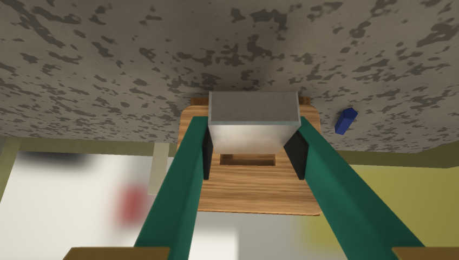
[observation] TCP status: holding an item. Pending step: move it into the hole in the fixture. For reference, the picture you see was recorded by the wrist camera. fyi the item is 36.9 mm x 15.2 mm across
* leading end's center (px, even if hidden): [245, 142]
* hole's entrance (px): [247, 153]
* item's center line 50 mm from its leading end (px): [253, 109]
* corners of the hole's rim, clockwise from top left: [220, 141], [274, 141], [275, 165], [219, 164]
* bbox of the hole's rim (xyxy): [219, 141, 275, 165]
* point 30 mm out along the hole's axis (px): [246, 141]
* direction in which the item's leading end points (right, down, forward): [0.00, 0.33, 0.95]
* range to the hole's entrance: 17.0 cm
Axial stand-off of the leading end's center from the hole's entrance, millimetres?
Can't tell exactly from nearly end-on: probably 12 to 30 mm. A side view would settle it.
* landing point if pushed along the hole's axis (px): [246, 152]
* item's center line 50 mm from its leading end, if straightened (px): [241, 108]
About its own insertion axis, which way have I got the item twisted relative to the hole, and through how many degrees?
Counterclockwise, through 2 degrees.
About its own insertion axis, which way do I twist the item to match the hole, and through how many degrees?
Clockwise, through 2 degrees.
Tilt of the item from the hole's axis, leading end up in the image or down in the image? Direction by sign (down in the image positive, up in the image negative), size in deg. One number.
0
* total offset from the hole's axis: 0 mm
